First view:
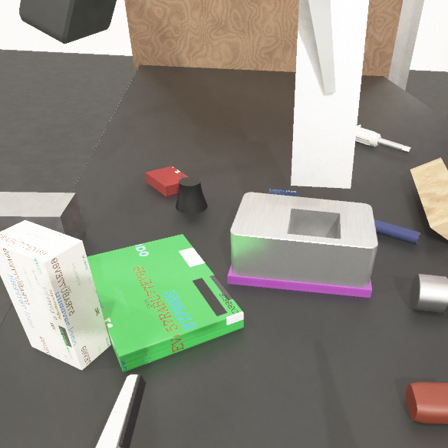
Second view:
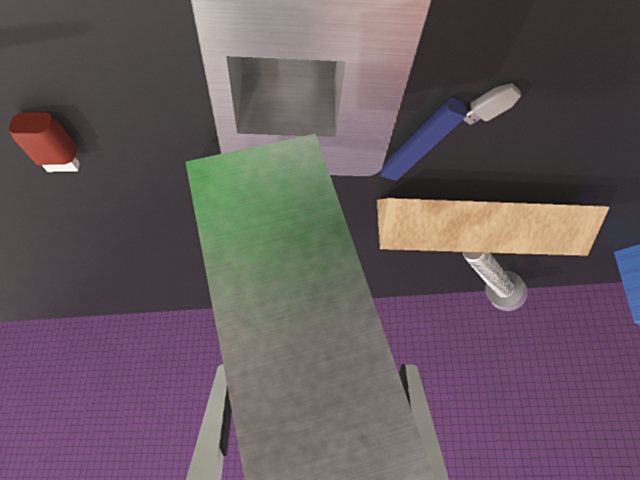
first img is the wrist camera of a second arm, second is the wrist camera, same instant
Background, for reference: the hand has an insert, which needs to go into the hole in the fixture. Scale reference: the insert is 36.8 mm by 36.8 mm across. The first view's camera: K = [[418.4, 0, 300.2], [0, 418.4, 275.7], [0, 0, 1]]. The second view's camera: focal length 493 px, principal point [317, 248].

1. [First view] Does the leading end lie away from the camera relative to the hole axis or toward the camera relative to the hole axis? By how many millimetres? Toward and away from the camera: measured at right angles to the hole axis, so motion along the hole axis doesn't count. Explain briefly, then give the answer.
The first view: leading end at [319, 182], hole at [314, 223]
The second view: leading end at [258, 185], hole at [286, 100]
Let g be the gap along the axis, d the offset away from the first view's camera, and s the offset to the right in the first view
s ≈ -0.2 mm
In the first view it looks 26.6 mm out along the axis: 0.87 g + 0.49 d = 26.6
In the second view it looks -7.6 mm across the axis (right is positive): 1.0 d = -7.6
Solving: g = 34.9 mm, d = -7.6 mm
Answer: Toward, 7.6 mm

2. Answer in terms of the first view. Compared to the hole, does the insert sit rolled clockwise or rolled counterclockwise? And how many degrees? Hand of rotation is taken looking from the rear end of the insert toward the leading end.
Counterclockwise, 3°

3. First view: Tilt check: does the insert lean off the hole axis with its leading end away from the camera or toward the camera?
Toward

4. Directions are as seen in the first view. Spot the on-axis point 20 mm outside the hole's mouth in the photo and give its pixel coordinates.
[317, 197]

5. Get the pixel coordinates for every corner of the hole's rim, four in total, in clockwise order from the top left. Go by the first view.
[291, 208], [340, 213], [340, 239], [287, 233]

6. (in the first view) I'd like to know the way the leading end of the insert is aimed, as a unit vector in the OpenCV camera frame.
[-0.05, 0.93, 0.37]

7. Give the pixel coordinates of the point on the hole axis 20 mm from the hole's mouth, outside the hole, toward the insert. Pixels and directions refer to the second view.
[284, 148]

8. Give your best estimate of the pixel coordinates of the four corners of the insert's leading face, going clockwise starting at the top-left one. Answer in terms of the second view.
[185, 161], [315, 133], [316, 203], [211, 228]

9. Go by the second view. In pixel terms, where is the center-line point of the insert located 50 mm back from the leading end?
[298, 336]

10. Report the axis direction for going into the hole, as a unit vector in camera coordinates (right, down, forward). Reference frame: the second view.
[0.00, -0.90, 0.44]

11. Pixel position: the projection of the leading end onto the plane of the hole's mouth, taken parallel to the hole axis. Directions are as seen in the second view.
[264, 99]

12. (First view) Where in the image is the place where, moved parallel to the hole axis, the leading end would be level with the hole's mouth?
[313, 228]

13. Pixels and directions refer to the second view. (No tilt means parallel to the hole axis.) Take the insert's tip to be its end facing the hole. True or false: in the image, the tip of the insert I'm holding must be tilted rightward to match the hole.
True

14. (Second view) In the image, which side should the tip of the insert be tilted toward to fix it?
Right
